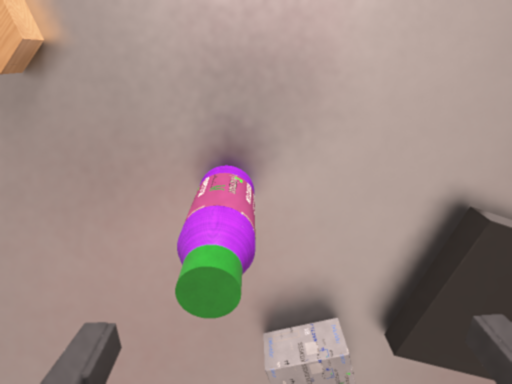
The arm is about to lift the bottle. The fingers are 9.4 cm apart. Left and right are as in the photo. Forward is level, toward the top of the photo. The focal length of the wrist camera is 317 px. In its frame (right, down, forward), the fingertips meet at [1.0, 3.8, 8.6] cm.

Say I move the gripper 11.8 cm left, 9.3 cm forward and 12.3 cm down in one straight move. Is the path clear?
Yes
